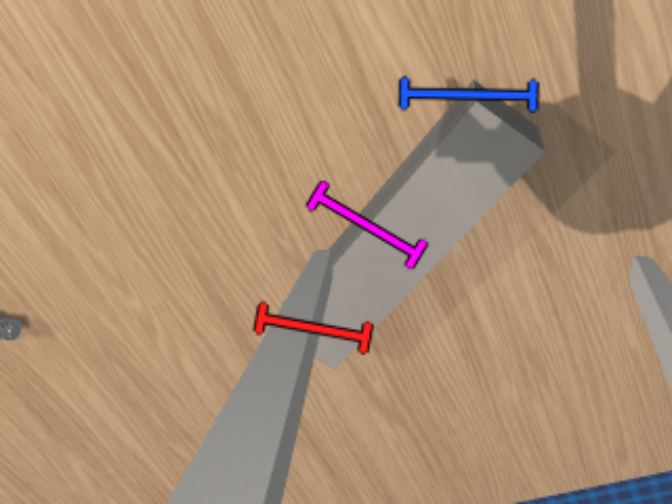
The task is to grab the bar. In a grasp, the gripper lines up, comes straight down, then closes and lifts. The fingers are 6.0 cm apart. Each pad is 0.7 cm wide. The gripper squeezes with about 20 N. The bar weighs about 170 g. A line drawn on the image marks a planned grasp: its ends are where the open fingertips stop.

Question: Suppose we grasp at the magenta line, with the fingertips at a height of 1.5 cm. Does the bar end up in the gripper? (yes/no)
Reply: no
